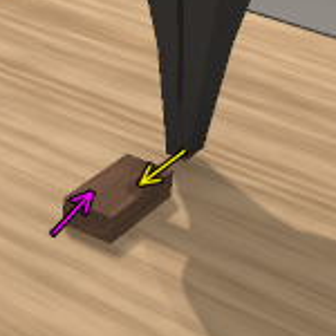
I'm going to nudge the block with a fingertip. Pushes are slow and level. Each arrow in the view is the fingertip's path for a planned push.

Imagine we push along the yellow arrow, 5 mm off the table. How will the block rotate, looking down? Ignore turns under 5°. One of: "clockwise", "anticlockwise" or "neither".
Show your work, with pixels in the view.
The push goes from [185, 150] to [141, 183].
In the view, it goes mostly left.
The center of mass is at [119, 196].
The push's line passes through the center of mass.
Pushing left, through the center of mass, slides it with almost no turn.
Answer: neither
